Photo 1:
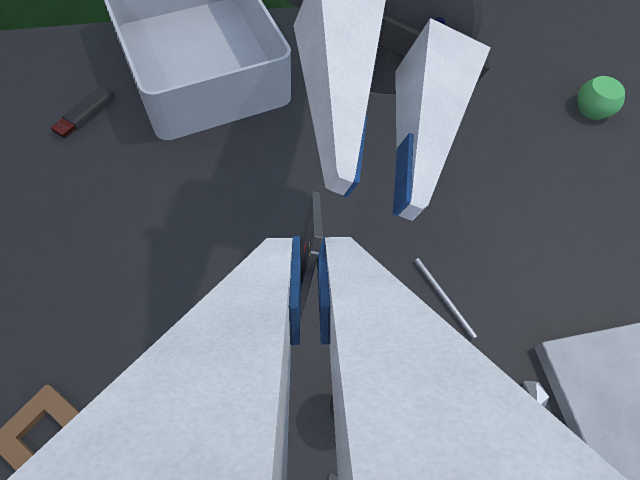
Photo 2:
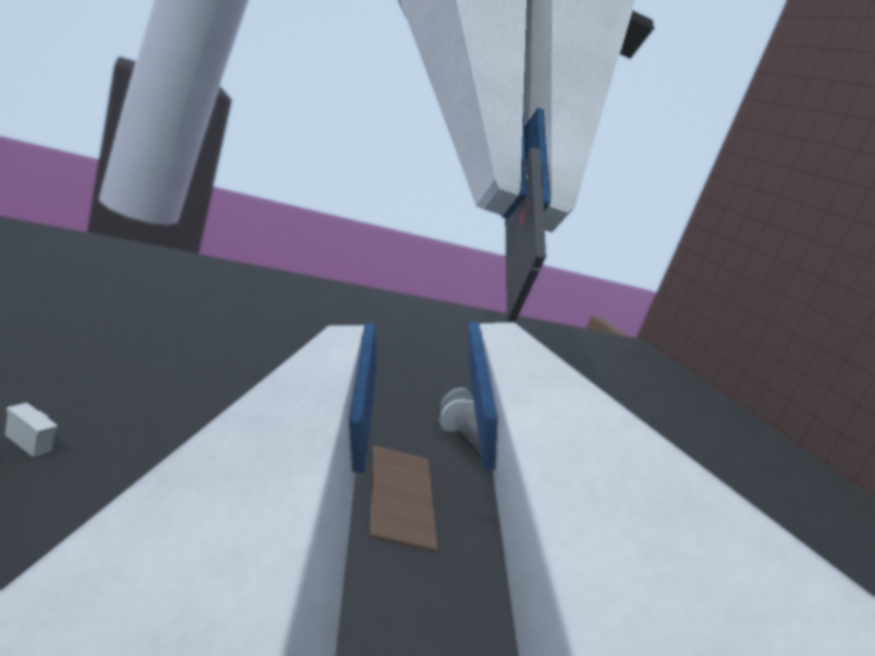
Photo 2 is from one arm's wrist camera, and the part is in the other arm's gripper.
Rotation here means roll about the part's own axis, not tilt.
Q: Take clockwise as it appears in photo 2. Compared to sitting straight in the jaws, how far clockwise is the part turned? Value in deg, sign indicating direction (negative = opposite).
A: -14
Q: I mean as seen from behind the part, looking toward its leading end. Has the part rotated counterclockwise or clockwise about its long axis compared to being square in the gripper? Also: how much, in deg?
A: 14° clockwise
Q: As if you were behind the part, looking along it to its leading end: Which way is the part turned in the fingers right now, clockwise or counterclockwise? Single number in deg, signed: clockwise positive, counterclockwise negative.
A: 14
